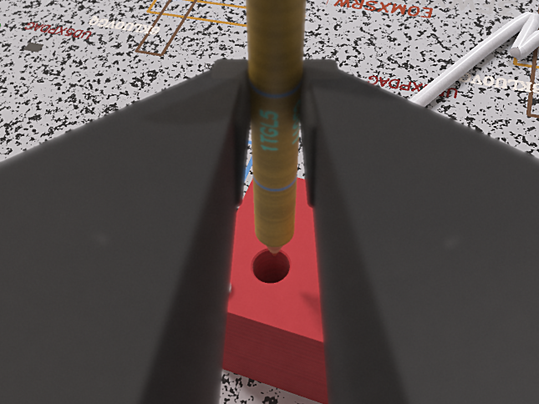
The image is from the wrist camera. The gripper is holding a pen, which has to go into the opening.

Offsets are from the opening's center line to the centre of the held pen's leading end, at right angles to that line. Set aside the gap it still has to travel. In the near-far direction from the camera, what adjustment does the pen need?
Move it farther from the camera.

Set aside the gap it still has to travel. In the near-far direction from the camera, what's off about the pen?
It's too near the camera.

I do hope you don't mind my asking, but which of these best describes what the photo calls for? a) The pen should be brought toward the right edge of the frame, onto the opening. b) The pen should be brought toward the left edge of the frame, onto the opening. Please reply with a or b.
b

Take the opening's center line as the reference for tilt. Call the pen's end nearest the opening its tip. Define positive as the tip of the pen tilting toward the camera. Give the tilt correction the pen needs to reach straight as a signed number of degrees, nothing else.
4.9

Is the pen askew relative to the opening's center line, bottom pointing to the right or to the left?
Left

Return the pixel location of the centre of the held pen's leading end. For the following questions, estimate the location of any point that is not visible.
(274, 254)

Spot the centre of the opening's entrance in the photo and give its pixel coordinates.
(271, 265)

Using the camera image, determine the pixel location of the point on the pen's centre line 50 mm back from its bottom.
(275, 145)

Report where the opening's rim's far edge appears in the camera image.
(268, 249)

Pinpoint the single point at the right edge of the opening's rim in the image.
(289, 262)

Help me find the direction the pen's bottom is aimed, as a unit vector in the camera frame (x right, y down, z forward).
[0.02, 0.64, 0.77]

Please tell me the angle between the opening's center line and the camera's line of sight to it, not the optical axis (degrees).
30.9°

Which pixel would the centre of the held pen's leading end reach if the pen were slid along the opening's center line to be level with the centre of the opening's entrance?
(278, 276)

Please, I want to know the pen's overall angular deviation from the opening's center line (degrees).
6.7°

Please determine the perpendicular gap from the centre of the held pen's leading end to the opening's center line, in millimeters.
4 mm
